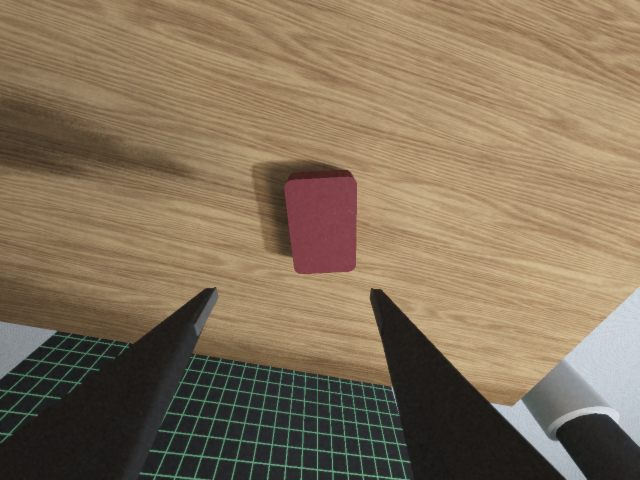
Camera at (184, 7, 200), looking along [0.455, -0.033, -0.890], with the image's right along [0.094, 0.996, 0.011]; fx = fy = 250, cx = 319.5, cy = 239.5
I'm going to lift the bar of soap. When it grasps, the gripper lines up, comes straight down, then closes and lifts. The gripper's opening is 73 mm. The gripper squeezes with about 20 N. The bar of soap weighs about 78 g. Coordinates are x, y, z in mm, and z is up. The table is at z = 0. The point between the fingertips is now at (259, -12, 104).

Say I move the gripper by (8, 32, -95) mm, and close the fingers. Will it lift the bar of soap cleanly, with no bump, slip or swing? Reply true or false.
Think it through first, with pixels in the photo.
Open fingertips: (298, 222) and (386, 223)
Their height above the table: 9 mm
Way in: a finger hits the bar of soap at (296, 225).
Answer: false

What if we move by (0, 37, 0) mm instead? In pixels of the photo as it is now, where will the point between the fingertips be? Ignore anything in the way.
(371, 286)

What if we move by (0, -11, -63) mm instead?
(286, 236)

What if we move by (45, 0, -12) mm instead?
(306, 338)

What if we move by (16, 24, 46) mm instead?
(359, 409)
